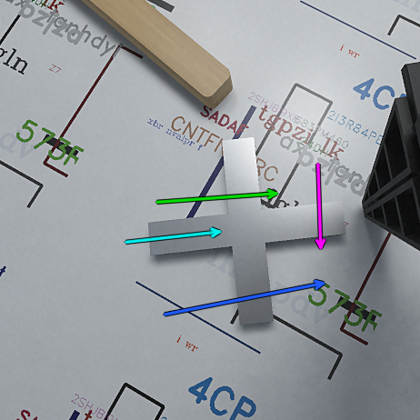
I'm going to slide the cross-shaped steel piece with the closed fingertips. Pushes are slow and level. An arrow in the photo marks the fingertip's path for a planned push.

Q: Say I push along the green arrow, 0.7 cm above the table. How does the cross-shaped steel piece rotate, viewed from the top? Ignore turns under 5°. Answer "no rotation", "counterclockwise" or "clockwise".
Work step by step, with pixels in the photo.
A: The push goes from (157, 202) to (275, 193).
In the photo, it goes mostly right.
The center of mass is at (247, 228).
The push's line passes above the center of mass.
Pushing right, above the center of mass, turns it clockwise.
Answer: clockwise
